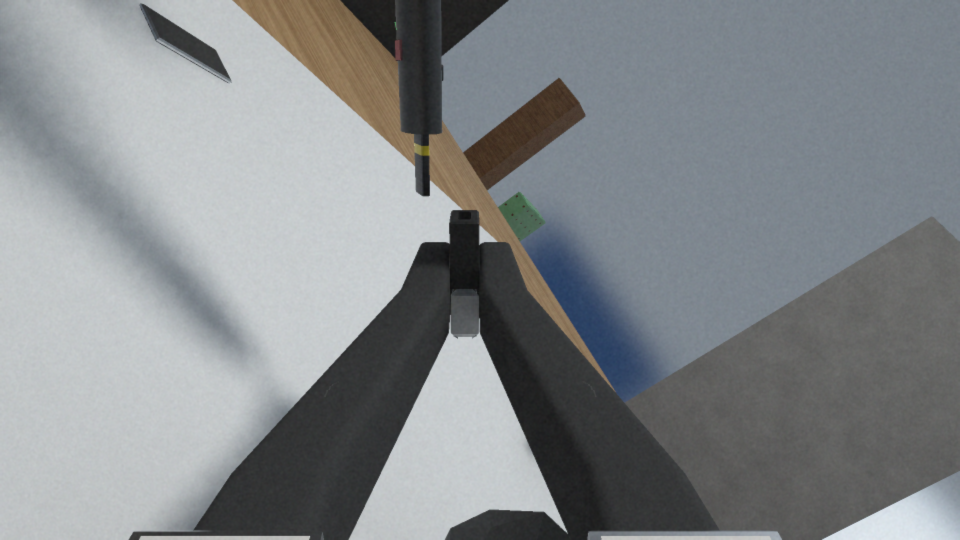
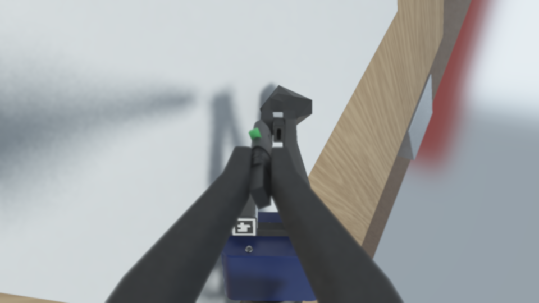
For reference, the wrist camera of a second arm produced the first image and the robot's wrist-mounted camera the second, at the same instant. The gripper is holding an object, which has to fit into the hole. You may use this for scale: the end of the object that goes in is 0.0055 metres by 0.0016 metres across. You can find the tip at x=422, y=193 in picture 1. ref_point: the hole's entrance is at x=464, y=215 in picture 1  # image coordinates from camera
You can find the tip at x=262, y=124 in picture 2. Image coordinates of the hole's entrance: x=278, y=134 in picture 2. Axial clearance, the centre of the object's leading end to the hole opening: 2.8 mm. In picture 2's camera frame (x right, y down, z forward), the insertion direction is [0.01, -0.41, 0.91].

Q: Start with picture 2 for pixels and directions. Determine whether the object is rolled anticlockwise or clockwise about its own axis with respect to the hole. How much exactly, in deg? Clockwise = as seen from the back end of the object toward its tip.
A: anticlockwise, 21°
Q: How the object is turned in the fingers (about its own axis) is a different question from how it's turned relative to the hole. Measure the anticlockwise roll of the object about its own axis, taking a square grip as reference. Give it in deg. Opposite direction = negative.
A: +21
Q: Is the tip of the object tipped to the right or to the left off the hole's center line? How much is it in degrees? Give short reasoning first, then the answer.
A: Tip at x=262, y=124
50 mm back along its center line: x=261, y=172
If it were straight, that would be at x=260, y=172
The difference has a component of 0.6 px to the right
At about 2.85 px/mm, that's 0.6 / 2.85 = 0.2 mm
Its back end leans asin(0.2 / 50) = 0° that way
=> 0°
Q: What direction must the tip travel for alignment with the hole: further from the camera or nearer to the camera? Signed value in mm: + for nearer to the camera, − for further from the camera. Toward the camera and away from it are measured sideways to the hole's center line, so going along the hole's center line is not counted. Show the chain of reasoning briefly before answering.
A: Picture 2: tip at x=262, y=124, hole at x=278, y=134
Picture 1: tip at x=422, y=193, hole at x=464, y=215
Let g be the gap along the axis, d the offset away from picture 2's camera, and s the offset to the right in picture 2
s ≈ -8.1 mm
In picture 2 it looks -5.8 mm out along the axis: 0.37 g + 0.93 d + 0.06 s = -5.8
In picture 1 it looks 4.3 mm out along the axis: 0.97 g - 0.24 d + 0.01 s = 4.3
Solving: g = 2.8 mm, d = -6.8 mm
=> -6.8
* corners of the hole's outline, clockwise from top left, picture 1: x=458, y=211, x=470, y=211, x=470, y=219, x=458, y=219
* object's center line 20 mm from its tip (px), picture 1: x=420, y=88
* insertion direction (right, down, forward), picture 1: [0.00, 0.94, 0.33]
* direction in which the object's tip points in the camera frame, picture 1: [0.00, 0.94, 0.33]
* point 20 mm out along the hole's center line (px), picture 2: x=280, y=150
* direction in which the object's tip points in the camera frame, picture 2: [0.00, -0.41, 0.91]
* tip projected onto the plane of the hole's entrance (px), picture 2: x=262, y=122
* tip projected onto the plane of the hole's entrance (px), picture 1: x=423, y=207
